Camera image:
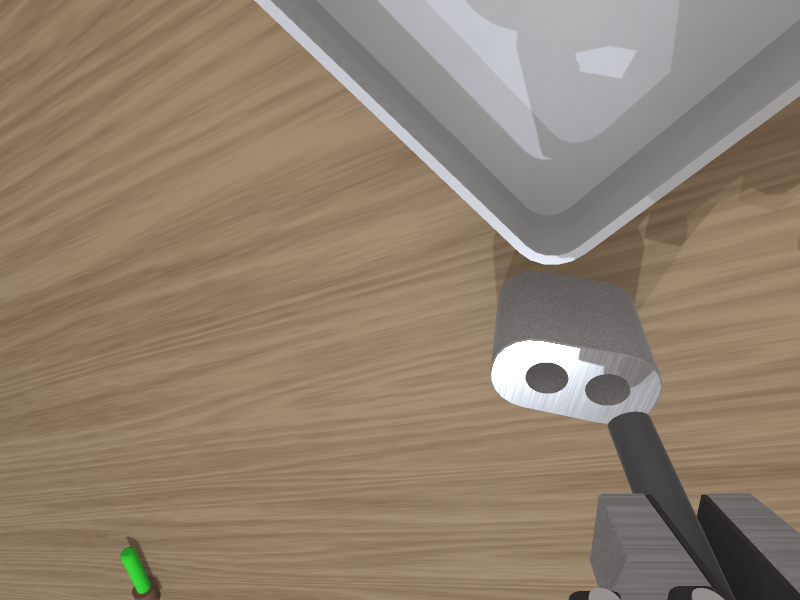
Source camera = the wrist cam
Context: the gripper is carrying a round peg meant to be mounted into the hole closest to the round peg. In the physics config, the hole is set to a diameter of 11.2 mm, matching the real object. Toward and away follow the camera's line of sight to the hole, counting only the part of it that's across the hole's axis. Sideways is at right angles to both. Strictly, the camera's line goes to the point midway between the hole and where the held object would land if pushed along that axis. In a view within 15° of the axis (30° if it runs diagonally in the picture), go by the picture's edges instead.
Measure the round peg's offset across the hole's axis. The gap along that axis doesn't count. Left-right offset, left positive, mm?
-3 mm
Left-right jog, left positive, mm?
3 mm
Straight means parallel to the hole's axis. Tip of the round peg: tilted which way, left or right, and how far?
8° to the left
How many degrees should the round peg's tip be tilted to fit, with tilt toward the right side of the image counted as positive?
8°
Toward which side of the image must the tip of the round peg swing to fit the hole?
Right
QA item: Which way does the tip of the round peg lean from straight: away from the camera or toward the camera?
The tip leans 15° toward the camera.
